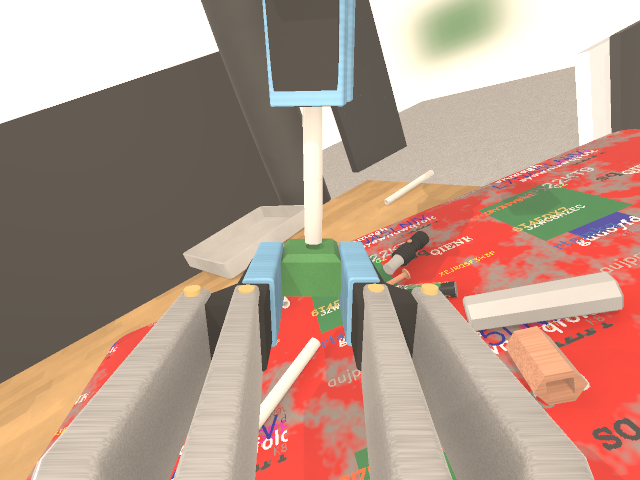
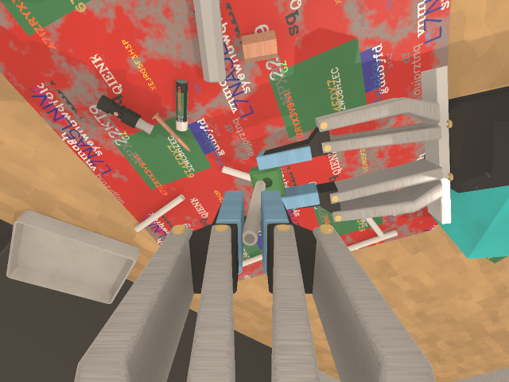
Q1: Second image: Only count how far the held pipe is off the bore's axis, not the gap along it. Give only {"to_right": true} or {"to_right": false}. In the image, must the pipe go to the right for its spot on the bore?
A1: {"to_right": true}

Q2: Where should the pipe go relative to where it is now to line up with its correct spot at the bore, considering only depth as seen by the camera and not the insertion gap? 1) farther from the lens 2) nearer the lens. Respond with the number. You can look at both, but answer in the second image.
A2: 2

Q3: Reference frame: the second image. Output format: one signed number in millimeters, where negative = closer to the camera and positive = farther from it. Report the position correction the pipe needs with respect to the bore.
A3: -2.8
